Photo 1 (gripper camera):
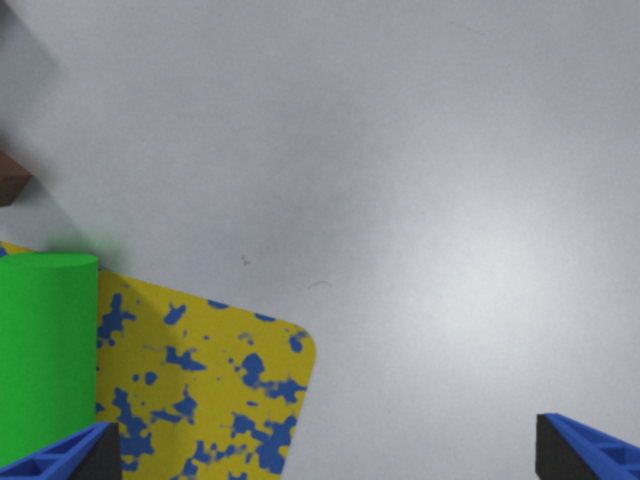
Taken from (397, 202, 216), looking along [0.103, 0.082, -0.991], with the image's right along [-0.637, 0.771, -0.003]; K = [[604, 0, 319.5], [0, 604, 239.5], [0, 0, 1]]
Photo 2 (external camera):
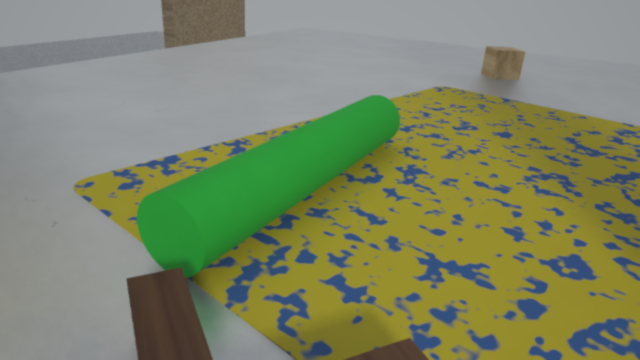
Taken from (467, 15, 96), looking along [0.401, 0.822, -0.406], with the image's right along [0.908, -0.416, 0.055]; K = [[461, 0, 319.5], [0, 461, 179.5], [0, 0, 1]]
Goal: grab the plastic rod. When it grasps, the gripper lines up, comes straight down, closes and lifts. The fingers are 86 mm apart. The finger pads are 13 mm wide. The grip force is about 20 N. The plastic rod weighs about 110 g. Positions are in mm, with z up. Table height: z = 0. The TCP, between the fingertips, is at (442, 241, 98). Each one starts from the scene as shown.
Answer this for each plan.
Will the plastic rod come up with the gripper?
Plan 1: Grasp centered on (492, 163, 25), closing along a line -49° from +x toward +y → No
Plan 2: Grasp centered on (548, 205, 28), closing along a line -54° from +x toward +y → No
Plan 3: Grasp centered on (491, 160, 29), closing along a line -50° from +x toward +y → No
